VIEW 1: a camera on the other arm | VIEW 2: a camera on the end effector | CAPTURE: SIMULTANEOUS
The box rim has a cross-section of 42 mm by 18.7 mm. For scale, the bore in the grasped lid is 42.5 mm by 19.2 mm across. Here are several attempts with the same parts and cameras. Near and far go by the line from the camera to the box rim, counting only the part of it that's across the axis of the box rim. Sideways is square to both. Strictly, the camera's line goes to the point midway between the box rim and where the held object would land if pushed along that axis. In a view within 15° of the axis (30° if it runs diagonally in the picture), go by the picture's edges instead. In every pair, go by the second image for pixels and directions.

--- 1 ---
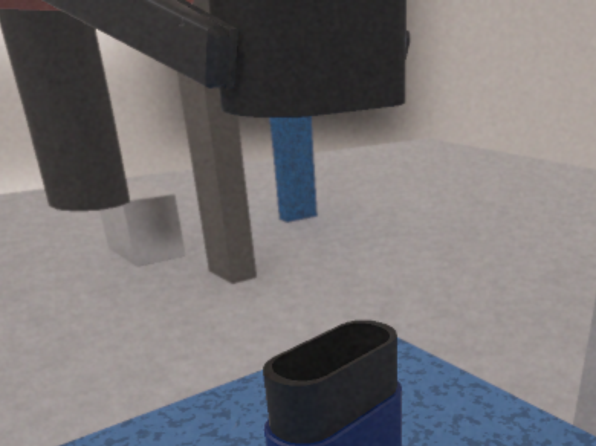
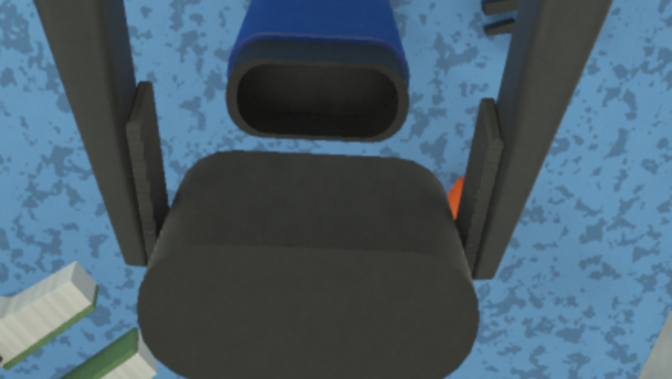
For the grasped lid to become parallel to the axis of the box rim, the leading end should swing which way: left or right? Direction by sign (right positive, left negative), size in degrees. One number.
0

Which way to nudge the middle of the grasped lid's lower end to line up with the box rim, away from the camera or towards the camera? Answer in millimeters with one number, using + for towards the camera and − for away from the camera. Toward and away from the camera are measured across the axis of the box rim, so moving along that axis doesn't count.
0.0

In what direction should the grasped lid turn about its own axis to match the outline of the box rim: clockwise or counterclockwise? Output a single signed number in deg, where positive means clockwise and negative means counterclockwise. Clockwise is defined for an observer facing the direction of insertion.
0

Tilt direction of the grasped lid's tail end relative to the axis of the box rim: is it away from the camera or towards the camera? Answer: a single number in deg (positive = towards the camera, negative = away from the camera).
0
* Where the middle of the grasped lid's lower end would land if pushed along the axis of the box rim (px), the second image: (317, 101)
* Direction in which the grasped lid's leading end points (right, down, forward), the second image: [-0.01, -0.50, 0.86]

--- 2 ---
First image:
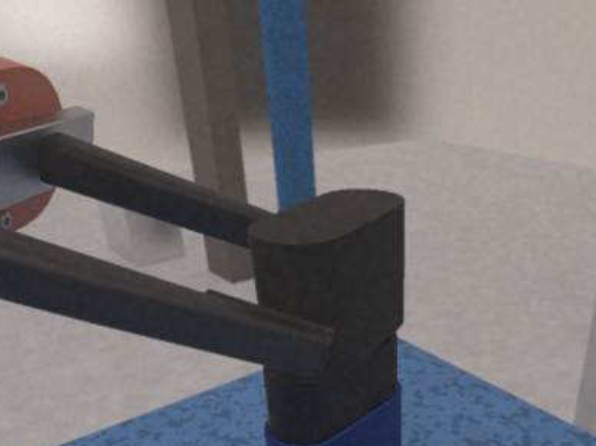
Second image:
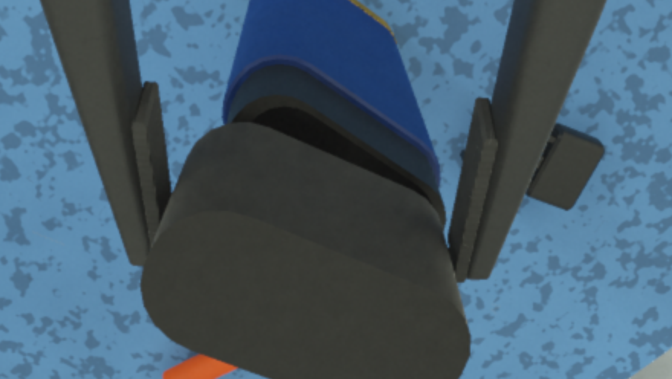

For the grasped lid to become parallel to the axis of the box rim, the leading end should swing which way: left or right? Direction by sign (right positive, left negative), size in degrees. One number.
-1

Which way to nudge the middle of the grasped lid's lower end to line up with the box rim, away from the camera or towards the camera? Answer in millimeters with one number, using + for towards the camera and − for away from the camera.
2.3

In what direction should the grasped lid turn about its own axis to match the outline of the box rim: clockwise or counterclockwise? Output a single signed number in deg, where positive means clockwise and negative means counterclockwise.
10

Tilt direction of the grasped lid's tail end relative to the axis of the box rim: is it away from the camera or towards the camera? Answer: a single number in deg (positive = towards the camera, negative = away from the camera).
1
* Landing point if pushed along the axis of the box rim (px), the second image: (313, 201)
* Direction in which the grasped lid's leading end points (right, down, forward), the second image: [-0.01, -0.50, 0.86]

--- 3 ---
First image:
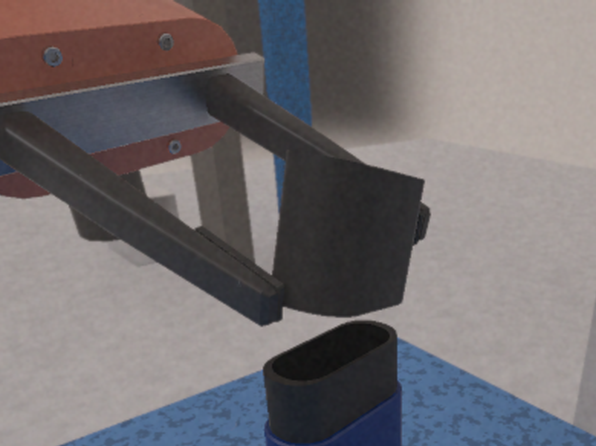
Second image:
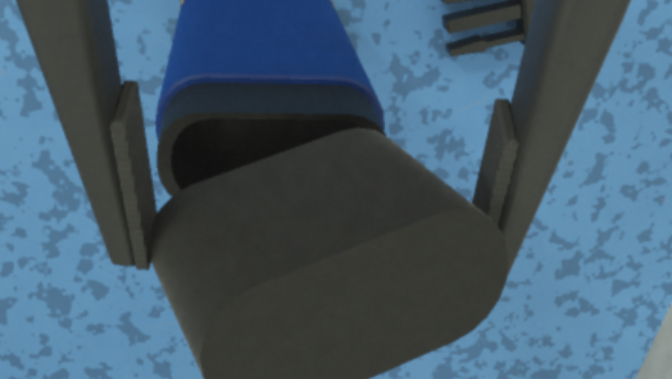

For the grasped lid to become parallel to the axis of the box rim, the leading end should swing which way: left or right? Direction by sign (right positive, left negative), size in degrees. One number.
16

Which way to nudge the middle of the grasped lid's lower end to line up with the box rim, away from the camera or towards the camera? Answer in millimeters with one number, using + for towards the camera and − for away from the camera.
3.2

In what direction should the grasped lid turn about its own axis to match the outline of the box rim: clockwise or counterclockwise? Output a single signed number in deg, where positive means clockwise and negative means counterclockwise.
15

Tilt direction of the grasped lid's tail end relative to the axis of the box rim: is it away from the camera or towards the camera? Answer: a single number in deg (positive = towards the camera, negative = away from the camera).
-2
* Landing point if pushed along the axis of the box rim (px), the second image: (278, 179)
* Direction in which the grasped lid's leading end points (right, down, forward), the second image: [-0.39, -0.48, 0.79]

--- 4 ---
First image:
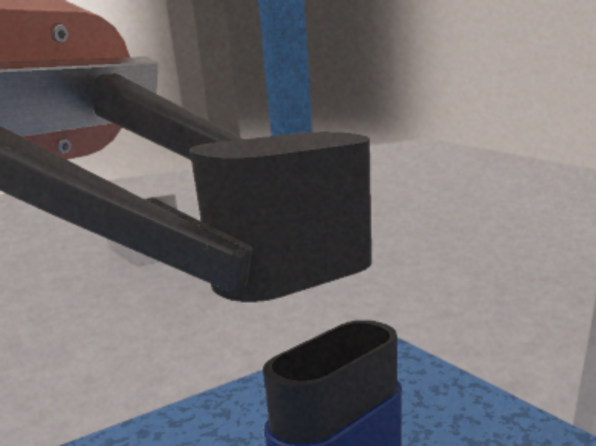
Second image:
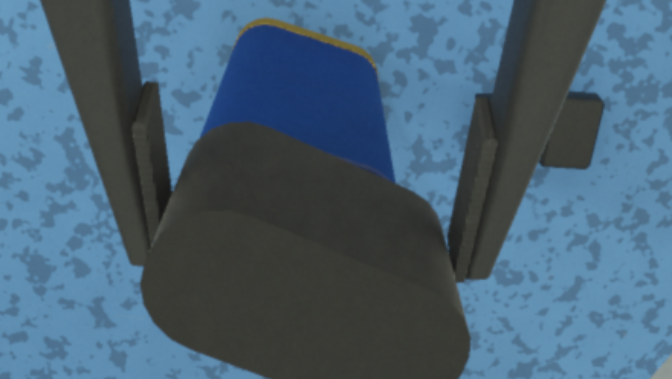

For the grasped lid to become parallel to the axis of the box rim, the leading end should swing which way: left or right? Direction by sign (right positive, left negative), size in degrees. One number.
0

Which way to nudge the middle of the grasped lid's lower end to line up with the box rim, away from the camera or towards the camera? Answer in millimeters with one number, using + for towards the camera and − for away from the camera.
-12.6

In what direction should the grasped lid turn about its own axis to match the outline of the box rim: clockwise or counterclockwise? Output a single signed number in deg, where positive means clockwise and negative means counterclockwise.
-7

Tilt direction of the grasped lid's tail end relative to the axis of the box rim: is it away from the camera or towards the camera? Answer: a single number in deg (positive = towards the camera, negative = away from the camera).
0
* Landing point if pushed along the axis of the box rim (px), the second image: (315, 172)
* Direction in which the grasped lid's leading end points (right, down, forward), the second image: [-0.01, -0.50, 0.86]

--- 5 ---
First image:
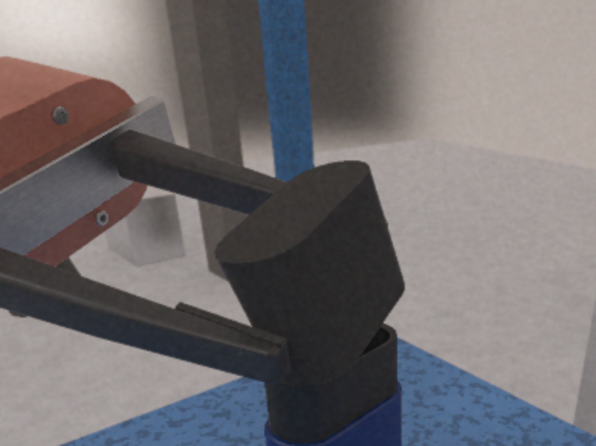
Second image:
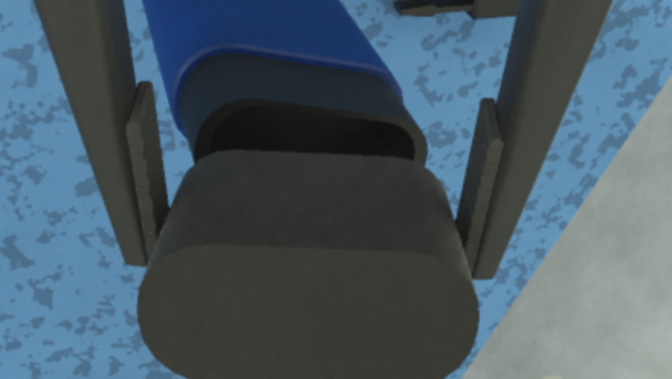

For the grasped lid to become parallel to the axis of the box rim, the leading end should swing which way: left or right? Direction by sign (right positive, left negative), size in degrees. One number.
-11

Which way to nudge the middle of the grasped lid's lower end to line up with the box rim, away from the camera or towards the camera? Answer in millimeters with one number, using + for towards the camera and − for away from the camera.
3.6

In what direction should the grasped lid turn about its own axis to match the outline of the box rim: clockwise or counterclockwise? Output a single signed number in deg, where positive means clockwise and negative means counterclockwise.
12

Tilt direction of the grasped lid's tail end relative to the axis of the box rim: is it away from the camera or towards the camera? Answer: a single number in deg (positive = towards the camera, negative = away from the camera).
15
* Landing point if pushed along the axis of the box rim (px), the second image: (299, 183)
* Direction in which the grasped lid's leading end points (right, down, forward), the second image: [-0.01, -0.50, 0.86]

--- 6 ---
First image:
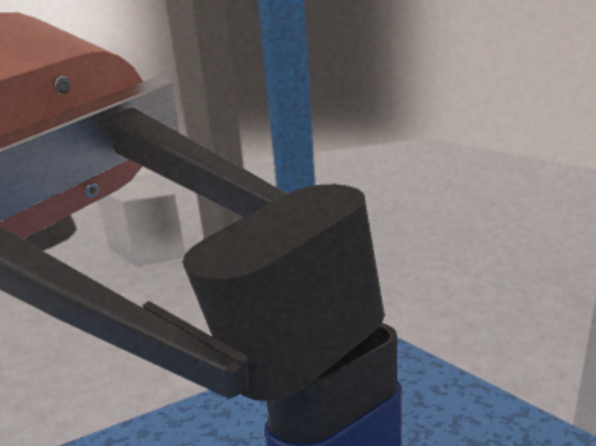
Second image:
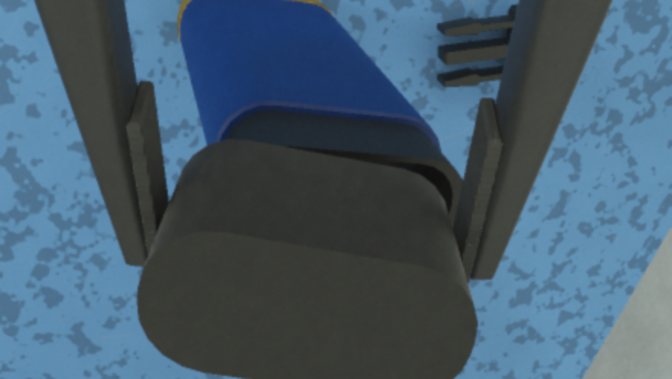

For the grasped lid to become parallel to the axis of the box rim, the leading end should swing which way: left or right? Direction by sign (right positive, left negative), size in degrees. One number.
-11

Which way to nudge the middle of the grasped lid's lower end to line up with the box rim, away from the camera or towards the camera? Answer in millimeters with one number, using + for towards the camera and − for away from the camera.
-4.2

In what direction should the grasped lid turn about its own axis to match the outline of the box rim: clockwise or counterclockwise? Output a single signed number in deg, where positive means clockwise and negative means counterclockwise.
-1

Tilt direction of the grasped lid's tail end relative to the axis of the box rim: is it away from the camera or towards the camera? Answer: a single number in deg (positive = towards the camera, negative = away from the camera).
7
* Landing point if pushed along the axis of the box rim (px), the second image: (307, 201)
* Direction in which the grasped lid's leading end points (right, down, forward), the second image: [-0.01, -0.50, 0.86]
